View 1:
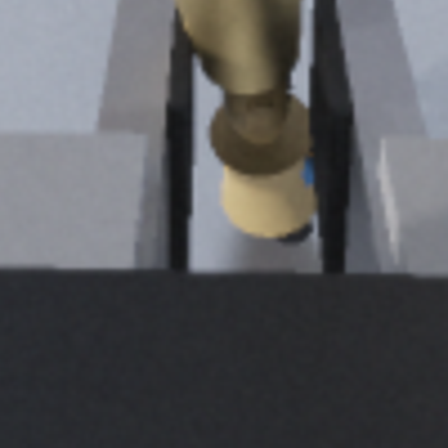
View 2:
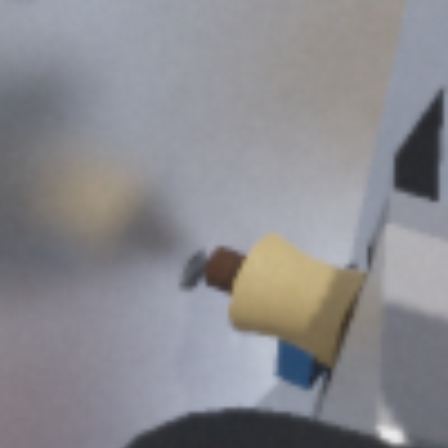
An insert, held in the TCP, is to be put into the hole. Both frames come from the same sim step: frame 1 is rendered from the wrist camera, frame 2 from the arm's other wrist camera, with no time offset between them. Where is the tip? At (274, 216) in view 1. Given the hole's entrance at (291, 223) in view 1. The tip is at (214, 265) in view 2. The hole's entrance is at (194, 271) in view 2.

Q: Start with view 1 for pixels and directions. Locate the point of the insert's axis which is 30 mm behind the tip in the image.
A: (249, 51)
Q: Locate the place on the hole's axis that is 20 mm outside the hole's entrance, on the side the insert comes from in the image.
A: (290, 119)
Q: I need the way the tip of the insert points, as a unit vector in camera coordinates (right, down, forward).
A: [0.13, 0.68, 0.72]
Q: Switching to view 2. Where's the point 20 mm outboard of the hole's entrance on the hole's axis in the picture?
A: (363, 351)
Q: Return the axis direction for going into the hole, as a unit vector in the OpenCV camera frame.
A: [-0.88, -0.37, 0.31]
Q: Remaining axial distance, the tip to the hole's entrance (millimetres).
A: 2.2 mm
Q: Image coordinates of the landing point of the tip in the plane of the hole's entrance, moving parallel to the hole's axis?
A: (196, 257)
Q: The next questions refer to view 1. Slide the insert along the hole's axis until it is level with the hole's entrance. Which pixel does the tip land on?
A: (274, 226)
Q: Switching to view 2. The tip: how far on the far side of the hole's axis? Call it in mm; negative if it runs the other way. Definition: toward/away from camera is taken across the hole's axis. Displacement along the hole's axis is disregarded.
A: -1.2
